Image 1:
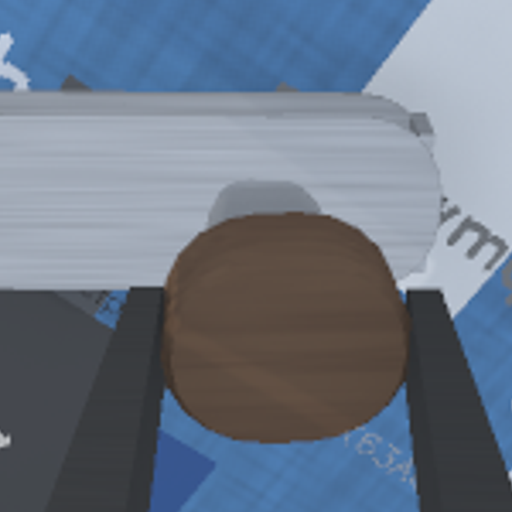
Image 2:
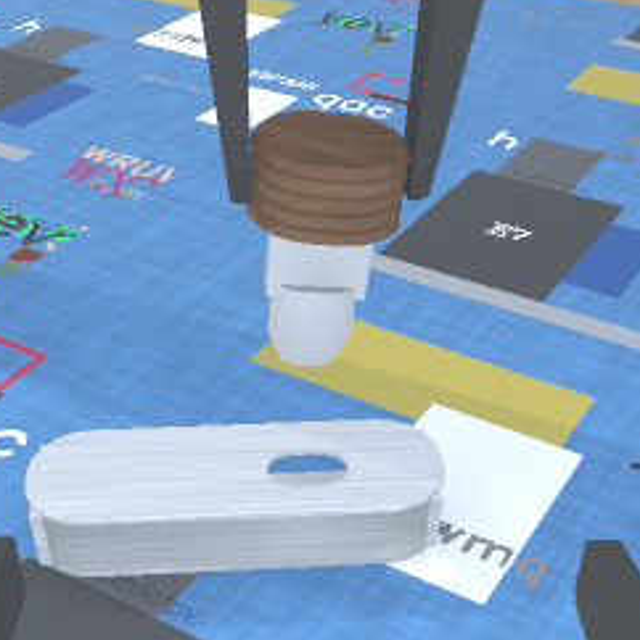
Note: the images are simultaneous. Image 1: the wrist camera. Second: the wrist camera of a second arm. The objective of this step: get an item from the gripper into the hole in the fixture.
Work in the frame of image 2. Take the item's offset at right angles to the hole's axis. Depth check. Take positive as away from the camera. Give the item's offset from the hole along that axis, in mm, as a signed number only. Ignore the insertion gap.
+10.2
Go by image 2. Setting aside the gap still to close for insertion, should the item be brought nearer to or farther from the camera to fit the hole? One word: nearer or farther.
nearer
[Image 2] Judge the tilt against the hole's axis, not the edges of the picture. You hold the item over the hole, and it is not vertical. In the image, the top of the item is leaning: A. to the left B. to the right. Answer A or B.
B
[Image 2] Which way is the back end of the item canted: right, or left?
It's canted right.
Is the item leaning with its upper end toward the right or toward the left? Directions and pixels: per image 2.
Its upper end is leaning toward the right.
